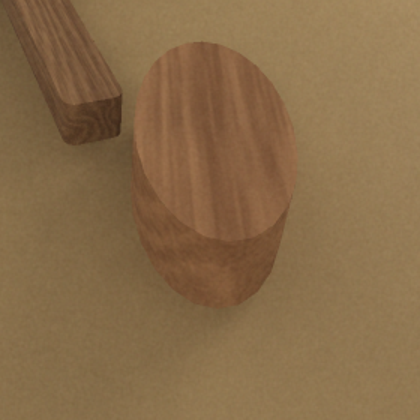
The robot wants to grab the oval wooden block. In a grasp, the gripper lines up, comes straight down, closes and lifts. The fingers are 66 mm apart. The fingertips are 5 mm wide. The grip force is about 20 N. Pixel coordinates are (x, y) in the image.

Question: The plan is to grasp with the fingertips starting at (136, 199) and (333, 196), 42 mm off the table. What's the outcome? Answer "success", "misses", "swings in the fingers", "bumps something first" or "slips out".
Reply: misses
